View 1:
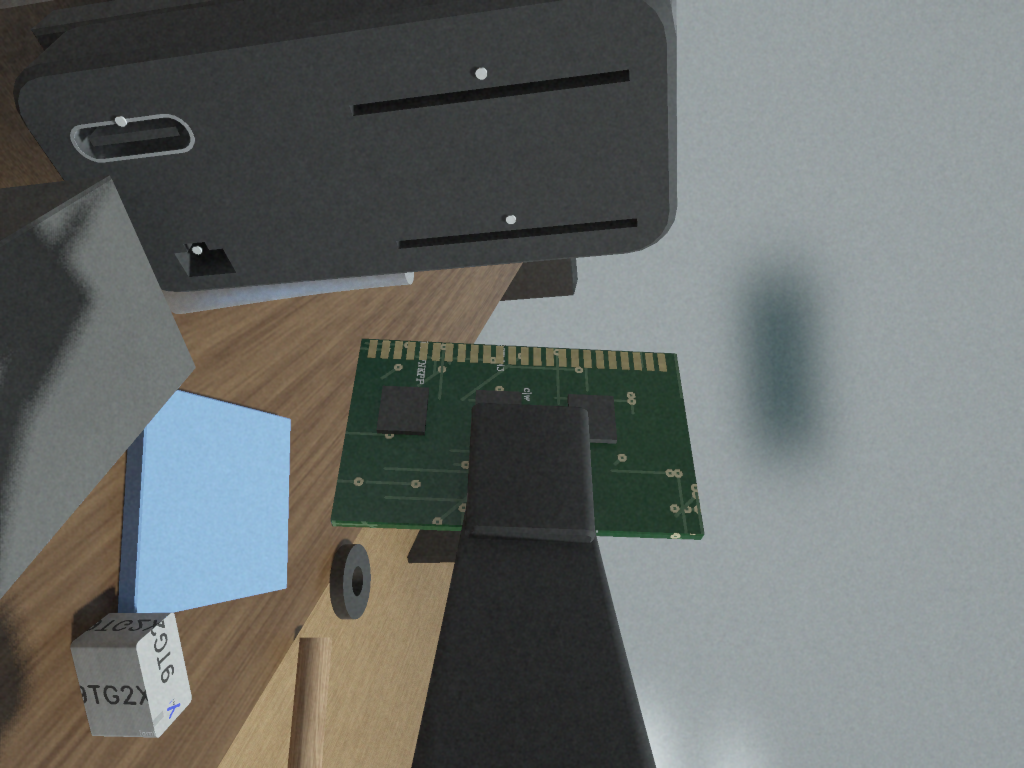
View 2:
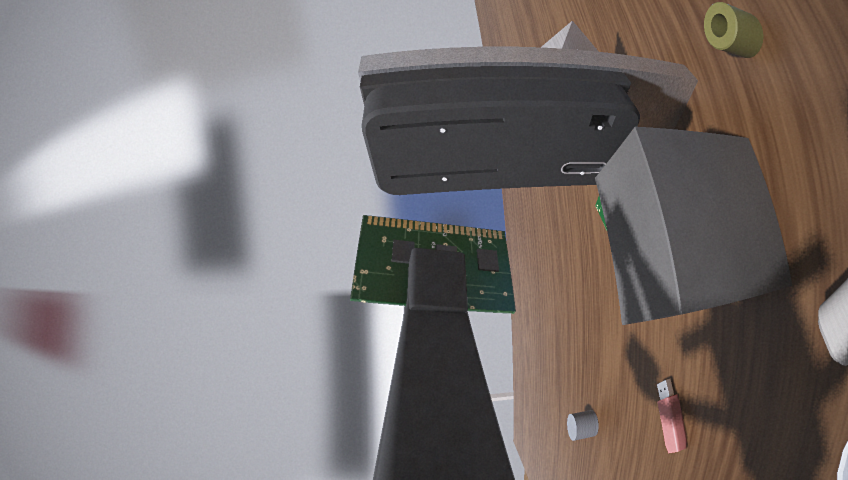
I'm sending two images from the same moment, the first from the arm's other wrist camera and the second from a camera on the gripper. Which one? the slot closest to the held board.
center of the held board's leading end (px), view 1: [520, 348]
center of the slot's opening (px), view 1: [514, 234]
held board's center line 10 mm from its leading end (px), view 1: [519, 398]
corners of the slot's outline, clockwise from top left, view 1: [396, 241], [636, 218], [636, 226], [399, 248]
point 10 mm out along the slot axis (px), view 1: [510, 264]
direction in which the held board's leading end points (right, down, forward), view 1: [0.01, -0.80, 0.60]
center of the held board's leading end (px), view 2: [435, 224]
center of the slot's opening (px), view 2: [442, 123]
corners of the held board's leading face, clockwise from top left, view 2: [364, 214], [503, 230], [501, 233], [364, 217]
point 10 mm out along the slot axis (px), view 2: [444, 139]
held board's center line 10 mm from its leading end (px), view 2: [435, 247]
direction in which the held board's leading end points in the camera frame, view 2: [0.01, -0.80, 0.60]
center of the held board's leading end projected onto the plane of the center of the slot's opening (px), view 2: [430, 140]
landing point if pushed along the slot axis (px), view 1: [534, 195]
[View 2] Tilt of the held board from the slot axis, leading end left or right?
right
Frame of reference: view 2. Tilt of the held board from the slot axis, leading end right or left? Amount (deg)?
right, 2°
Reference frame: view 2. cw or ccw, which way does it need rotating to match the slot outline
ccw
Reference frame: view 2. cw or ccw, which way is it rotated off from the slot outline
cw
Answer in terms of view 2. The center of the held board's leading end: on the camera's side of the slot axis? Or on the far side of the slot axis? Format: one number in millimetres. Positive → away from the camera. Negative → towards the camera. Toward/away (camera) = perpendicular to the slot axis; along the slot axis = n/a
8.9
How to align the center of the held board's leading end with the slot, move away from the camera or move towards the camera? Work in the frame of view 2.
towards
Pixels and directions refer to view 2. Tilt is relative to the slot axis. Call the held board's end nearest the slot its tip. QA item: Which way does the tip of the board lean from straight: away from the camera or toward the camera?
The tip leans 6° away from the camera.
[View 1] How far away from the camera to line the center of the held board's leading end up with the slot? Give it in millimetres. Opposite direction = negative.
10.0
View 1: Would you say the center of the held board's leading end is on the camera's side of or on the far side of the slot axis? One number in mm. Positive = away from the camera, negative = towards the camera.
-10.0
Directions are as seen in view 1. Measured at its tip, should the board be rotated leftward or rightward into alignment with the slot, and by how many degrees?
Rightward, 4°
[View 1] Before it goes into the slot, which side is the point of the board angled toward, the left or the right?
It's angled toward the left.
